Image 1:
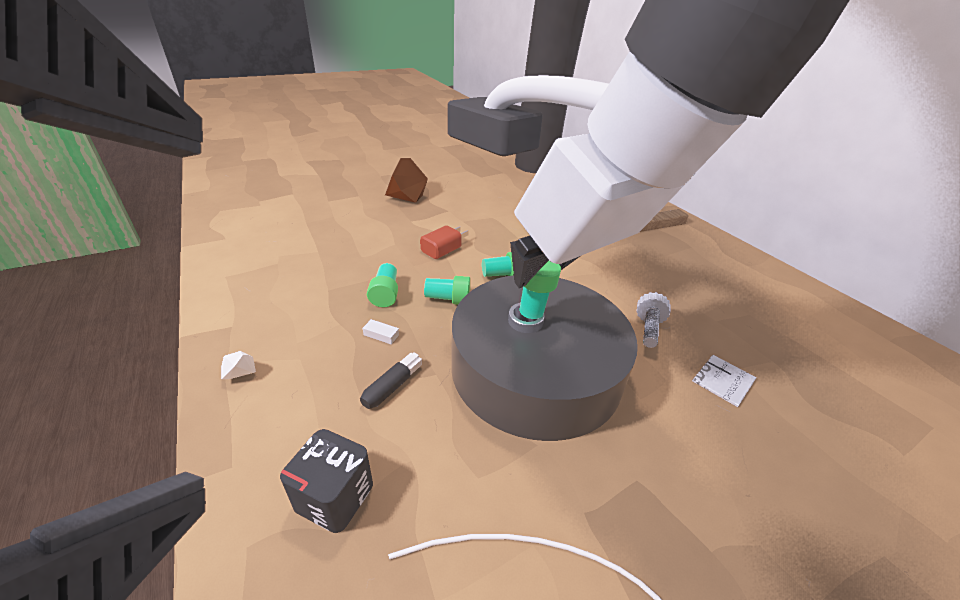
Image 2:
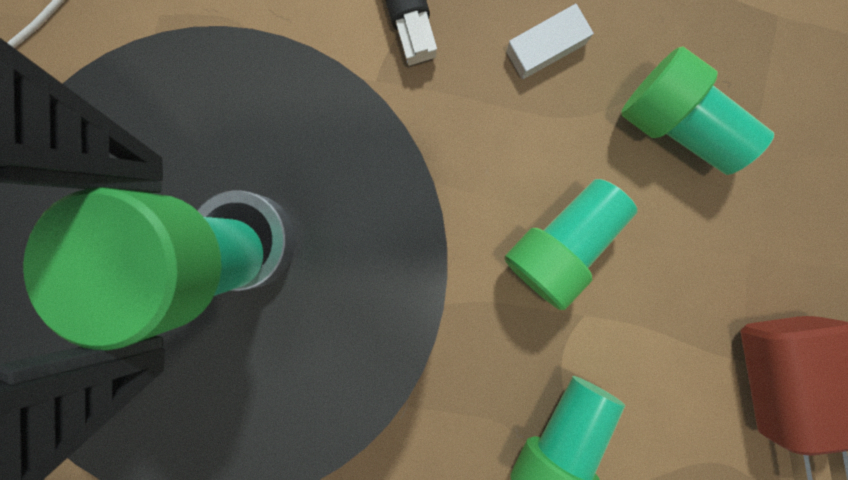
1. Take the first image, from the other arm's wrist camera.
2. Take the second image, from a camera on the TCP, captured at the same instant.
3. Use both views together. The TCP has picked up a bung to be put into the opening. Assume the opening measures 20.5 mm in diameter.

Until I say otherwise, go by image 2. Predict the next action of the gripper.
Swing the bung's back end 3° toward the top of the picture, pivoting on its tip. Move the bung 0.0037 m toward the top of the picture and 0.0011 m toward the viewer. Then slide it straight in.
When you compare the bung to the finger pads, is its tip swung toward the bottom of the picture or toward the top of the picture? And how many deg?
0°
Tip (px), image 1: (531, 311)
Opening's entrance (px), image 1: (526, 313)
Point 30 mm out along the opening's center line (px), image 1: (531, 280)
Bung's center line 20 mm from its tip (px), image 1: (536, 290)
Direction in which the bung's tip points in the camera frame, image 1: [-0.10, 0.80, 0.59]
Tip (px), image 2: (229, 254)
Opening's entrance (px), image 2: (235, 240)
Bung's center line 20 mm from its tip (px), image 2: (180, 259)
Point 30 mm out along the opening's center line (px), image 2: (160, 236)
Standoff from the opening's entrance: 0.0007 m
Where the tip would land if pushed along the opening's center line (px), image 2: (230, 254)
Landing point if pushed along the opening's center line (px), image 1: (531, 311)
